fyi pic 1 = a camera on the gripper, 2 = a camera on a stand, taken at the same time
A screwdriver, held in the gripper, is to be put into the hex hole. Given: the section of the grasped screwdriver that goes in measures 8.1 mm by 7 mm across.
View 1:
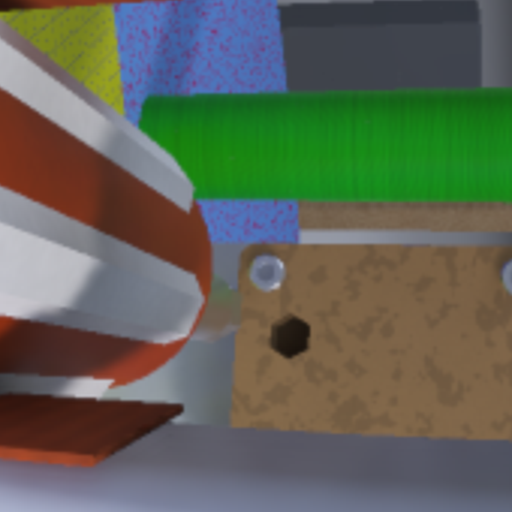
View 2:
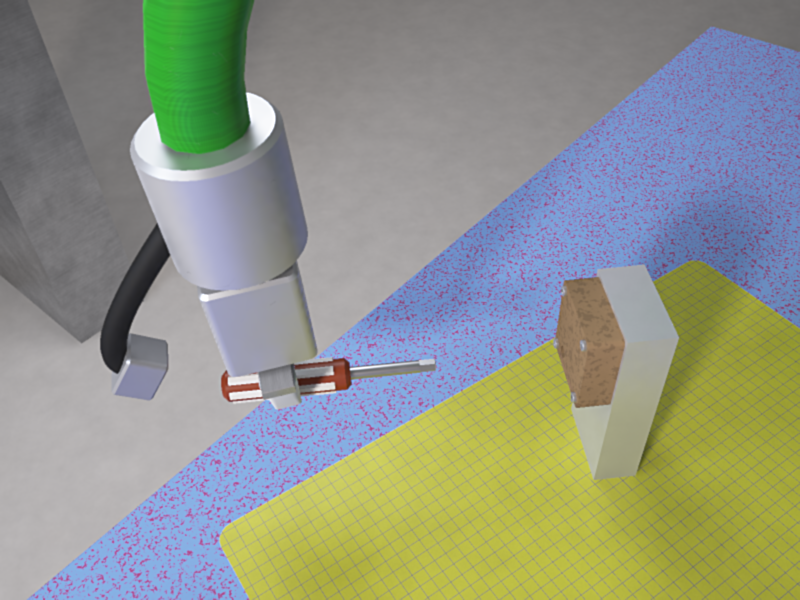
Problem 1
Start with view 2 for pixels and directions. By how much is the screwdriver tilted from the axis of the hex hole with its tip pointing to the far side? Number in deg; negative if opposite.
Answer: -0.2
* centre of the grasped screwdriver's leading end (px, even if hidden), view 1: [214, 310]
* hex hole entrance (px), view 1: [289, 336]
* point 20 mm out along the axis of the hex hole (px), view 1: [276, 331]
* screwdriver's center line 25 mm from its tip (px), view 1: [172, 295]
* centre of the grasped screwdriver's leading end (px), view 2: [435, 364]
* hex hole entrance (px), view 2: [562, 351]
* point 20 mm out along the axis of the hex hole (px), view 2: [530, 354]
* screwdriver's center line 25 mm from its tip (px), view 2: [395, 368]
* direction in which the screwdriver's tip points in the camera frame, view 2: [0.99, -0.10, 0.04]
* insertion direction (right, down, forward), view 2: [0.99, -0.10, 0.04]
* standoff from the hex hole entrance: 79.6 mm
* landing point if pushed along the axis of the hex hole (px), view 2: [562, 351]
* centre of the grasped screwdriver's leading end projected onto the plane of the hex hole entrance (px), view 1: [289, 336]
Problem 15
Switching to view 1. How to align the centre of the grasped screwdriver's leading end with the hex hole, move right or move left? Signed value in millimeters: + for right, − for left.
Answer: 0.0
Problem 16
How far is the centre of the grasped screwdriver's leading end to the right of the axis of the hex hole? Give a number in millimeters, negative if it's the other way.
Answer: 0.0
